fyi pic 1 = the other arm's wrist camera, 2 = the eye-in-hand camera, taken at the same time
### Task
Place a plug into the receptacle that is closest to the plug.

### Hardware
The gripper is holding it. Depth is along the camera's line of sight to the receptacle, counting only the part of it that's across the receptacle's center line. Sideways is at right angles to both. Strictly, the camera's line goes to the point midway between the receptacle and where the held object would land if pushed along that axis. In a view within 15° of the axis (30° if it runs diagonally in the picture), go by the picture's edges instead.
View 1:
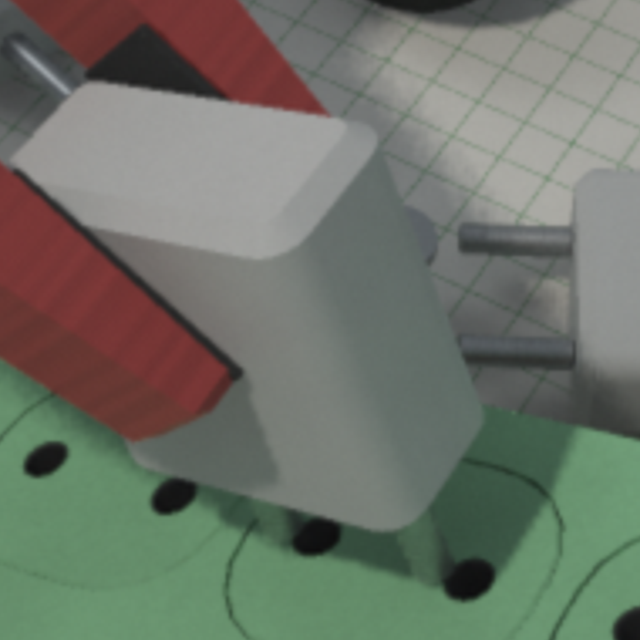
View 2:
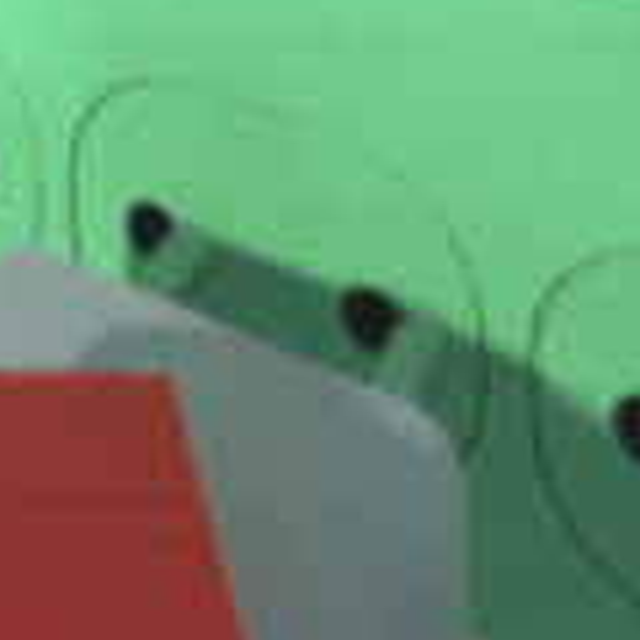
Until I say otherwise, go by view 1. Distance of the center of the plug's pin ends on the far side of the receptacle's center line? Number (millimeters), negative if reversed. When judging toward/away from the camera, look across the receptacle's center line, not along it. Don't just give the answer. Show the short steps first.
View 1: leading end at (359, 549), receptacle at (391, 557)
View 2: leading end at (303, 292), receptacle at (259, 275)
Let g be the gap along the axis, d the offset away from view 1's camera, and s the offset to the right in view 1
s ≈ -2.6 mm
In view 1 it looks 2.2 mm out along the axis: 0.69 g + 0.72 d + 0.01 s = 2.2
In view 2 it looks 3.2 mm across the axis (right is positive): 0.99 d - 0.15 s = 3.2
Solving: g = 0.3 mm, d = 2.8 mm
=> +2.8
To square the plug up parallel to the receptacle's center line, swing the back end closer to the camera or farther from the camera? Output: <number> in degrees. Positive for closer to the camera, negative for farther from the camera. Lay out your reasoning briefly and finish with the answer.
Leading end at (359, 549)
50 mm back along its center line: (189, 186)
If it were straight, that would be at (190, 190)
The difference has a component of 3.7 px farther from the camera
At about 6.59 px/mm, that's 3.7 / 6.59 = 0.6 mm
Its back end leans asin(0.6 / 50) = 1° that way, so its leading end points closer to the camera
=> +1
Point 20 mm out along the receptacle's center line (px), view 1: (331, 426)
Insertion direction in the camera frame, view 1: [0.26, 0.72, 0.64]
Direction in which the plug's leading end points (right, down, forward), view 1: [0.26, 0.73, 0.63]
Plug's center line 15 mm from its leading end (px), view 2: (224, 412)
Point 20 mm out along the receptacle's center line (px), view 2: (143, 431)
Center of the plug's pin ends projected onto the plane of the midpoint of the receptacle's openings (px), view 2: (304, 291)
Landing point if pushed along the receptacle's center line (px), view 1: (359, 550)
